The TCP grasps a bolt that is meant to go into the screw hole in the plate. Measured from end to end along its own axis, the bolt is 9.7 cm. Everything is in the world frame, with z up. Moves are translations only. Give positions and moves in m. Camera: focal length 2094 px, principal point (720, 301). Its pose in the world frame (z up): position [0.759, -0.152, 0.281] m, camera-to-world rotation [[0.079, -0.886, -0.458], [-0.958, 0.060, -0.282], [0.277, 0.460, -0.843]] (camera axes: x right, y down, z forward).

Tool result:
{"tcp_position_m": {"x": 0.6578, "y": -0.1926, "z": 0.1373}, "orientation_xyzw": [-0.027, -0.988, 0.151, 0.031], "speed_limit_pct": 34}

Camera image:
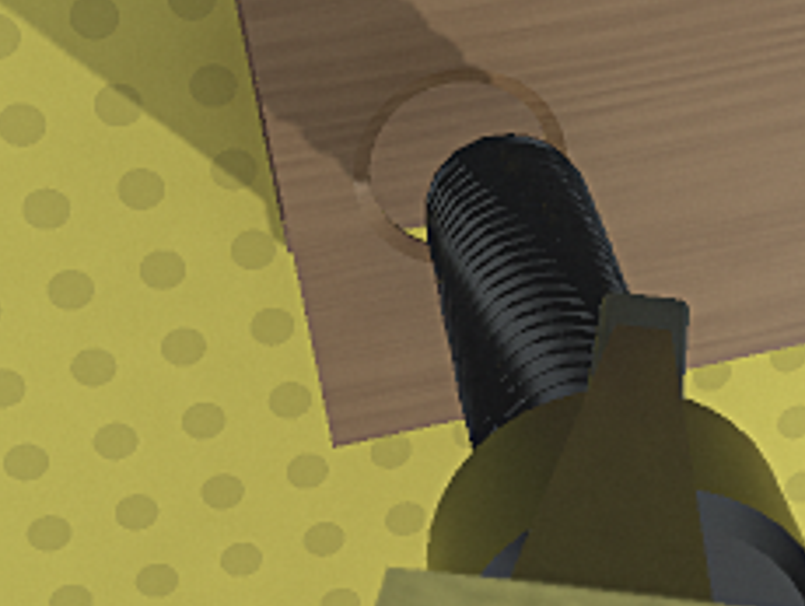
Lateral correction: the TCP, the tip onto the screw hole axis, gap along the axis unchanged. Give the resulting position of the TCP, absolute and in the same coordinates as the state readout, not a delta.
{"x": 0.6617, "y": -0.1877, "z": 0.1373}

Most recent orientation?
[-0.027, -0.988, 0.151, 0.031]

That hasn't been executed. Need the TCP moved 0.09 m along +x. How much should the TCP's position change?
{"x": 0.0900, "y": 0.0000, "z": 0.0000}
